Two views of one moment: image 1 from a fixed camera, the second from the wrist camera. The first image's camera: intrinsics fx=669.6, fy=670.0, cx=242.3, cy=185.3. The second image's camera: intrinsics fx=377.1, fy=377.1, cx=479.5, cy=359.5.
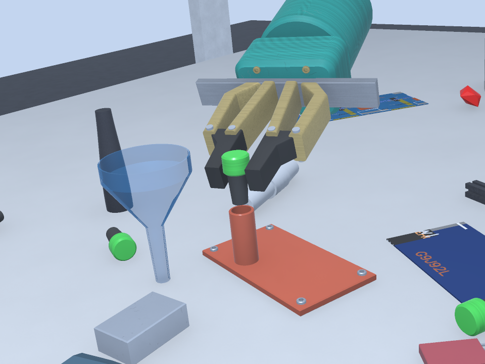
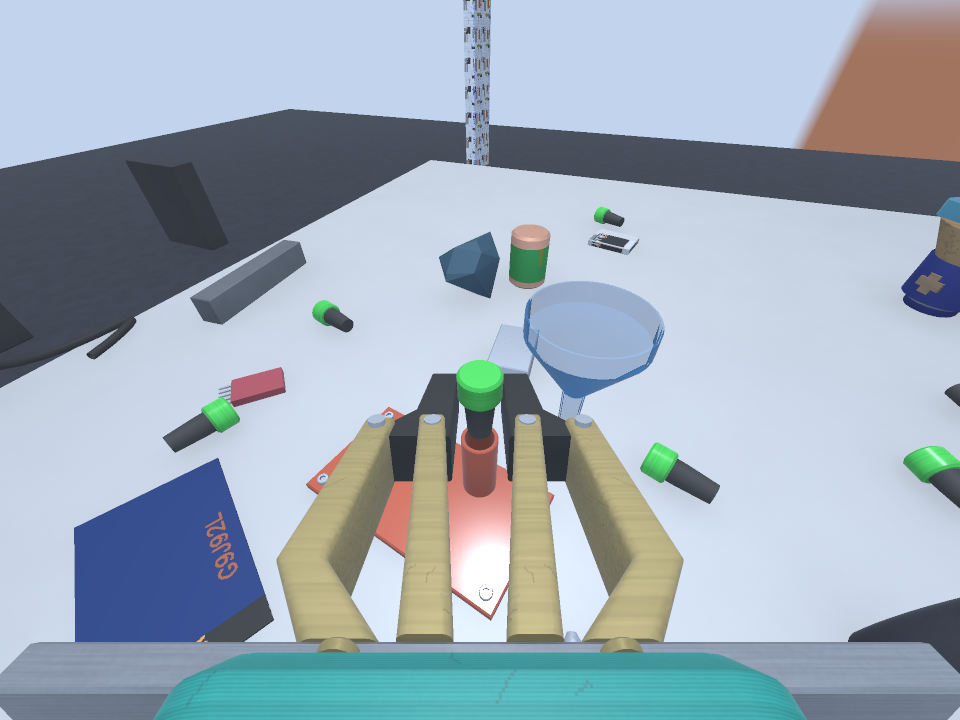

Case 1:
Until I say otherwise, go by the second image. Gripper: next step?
It's lined up and straight, so slide it straight in.
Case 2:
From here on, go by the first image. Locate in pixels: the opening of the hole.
[241, 209]
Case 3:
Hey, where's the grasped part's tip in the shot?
[240, 202]
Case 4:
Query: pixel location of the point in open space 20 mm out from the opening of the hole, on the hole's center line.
[237, 177]
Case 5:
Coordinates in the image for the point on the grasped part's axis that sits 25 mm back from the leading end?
[235, 161]
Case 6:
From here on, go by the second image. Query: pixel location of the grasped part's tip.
[479, 429]
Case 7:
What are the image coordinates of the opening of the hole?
[479, 437]
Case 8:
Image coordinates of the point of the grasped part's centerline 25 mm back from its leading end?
[480, 383]
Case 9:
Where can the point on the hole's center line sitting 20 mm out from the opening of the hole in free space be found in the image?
[479, 403]
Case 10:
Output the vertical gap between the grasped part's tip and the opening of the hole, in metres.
0.005 m
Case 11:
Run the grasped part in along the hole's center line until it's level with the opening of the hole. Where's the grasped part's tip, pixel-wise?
[479, 437]
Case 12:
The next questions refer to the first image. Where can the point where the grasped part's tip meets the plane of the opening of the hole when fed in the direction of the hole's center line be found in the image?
[241, 209]
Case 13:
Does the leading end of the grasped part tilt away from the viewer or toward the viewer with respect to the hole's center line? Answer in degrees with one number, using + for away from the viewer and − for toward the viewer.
0
